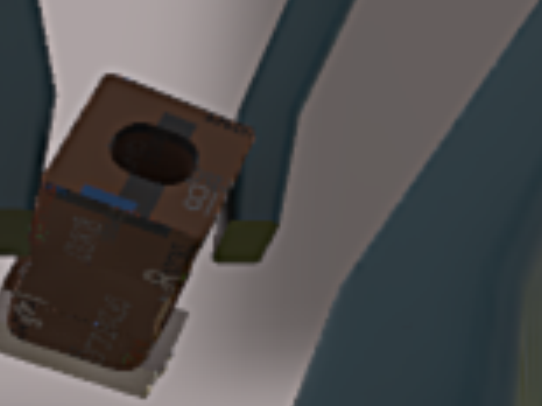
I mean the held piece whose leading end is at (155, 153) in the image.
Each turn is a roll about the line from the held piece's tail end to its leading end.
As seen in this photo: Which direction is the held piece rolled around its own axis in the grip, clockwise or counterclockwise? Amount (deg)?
19 degrees clockwise

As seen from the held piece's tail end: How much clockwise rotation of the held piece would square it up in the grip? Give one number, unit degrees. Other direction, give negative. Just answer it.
+19
